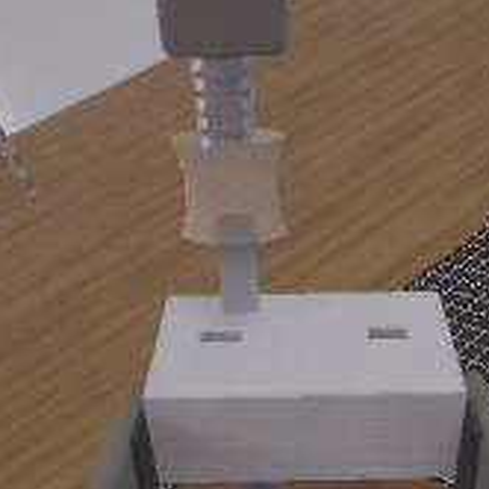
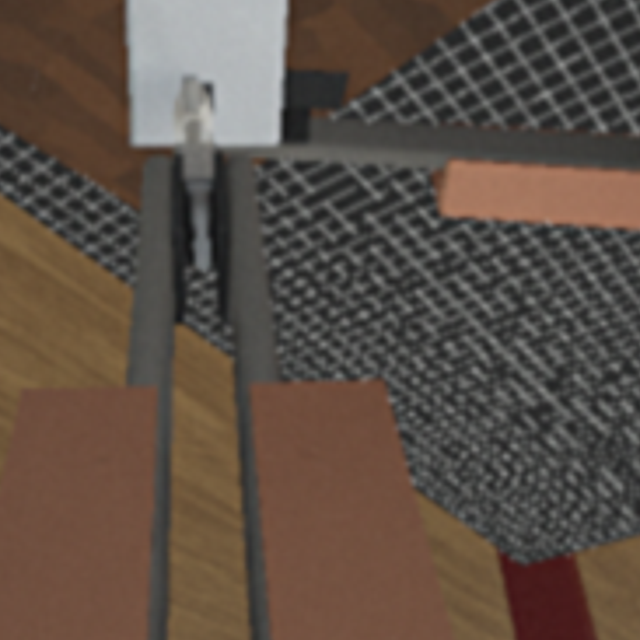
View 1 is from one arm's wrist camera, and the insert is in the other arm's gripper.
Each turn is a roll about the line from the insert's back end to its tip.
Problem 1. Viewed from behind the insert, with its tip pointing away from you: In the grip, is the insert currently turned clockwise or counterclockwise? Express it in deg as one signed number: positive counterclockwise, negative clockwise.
0

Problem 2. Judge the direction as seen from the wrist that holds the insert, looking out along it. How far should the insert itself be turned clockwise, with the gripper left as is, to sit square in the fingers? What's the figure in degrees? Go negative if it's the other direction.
0

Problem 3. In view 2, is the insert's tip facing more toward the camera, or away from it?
Away
